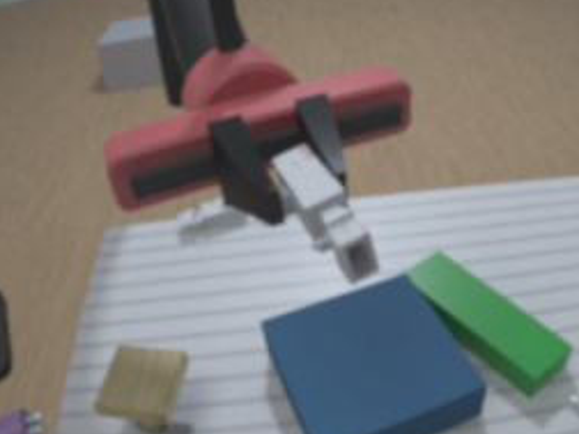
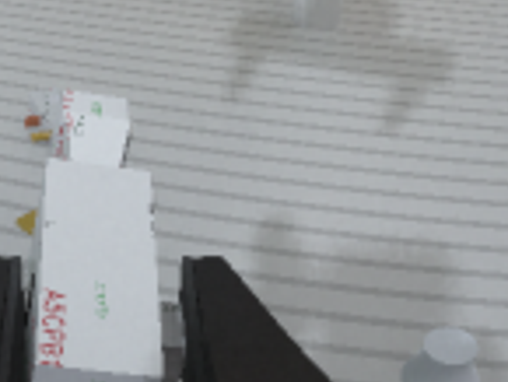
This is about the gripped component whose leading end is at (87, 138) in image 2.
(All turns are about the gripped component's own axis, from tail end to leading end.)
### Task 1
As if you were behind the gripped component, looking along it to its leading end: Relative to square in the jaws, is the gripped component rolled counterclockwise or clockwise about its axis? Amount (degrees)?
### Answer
10.1° clockwise
